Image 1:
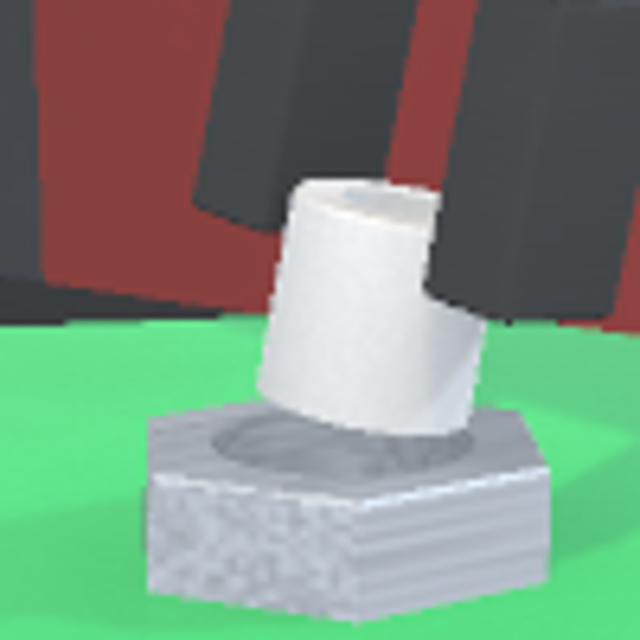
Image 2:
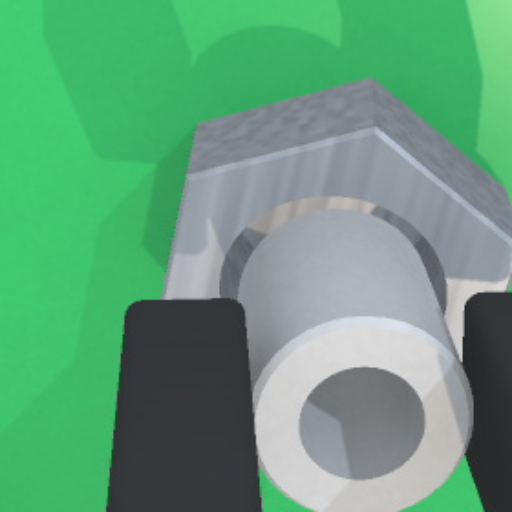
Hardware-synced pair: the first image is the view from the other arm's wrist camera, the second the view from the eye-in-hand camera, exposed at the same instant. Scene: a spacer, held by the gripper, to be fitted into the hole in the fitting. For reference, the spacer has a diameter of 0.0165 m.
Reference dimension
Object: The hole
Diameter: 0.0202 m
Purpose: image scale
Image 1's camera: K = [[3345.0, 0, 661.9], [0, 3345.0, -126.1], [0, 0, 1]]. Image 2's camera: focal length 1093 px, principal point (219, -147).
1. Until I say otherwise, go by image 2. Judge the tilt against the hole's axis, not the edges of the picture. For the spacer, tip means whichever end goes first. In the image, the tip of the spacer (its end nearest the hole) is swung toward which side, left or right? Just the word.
left
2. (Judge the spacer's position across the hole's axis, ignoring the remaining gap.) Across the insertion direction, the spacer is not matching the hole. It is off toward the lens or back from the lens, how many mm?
Toward the lens, 1.9 mm.
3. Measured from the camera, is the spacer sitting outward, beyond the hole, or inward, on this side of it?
Inward
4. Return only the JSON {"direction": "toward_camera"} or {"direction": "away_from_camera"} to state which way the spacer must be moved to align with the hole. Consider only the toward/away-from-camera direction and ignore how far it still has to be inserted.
{"direction": "away_from_camera"}
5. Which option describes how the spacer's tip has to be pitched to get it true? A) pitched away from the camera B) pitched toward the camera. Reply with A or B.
B
